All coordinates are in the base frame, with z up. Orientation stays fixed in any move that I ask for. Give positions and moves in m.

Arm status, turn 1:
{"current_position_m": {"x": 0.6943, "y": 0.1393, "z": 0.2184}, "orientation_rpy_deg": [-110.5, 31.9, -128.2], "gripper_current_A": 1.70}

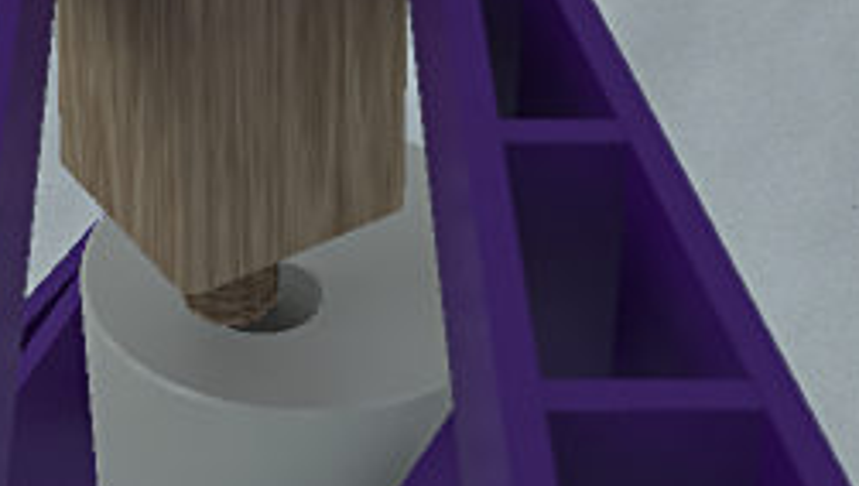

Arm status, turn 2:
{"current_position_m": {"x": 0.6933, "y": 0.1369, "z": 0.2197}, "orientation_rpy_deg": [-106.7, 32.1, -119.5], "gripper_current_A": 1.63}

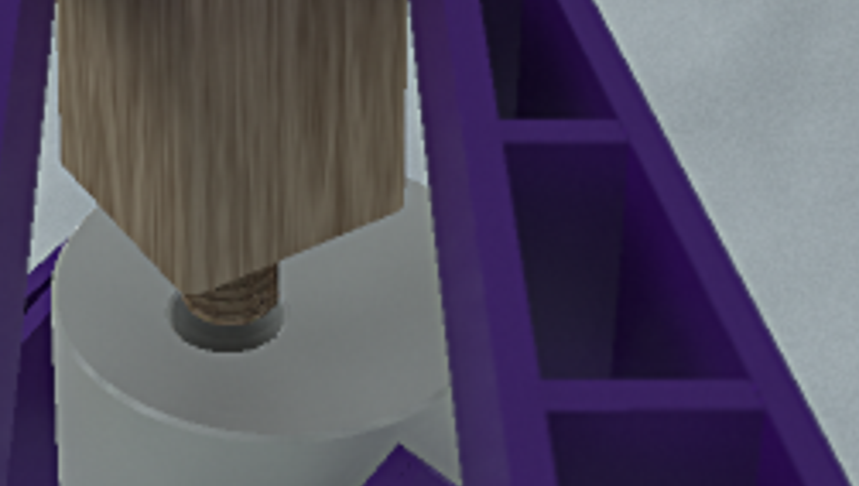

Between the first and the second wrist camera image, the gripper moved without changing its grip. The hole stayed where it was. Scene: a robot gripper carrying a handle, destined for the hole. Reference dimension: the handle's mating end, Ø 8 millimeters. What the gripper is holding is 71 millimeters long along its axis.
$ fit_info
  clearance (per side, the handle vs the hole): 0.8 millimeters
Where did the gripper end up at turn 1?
{"x": 0.6943, "y": 0.1393, "z": 0.2184}
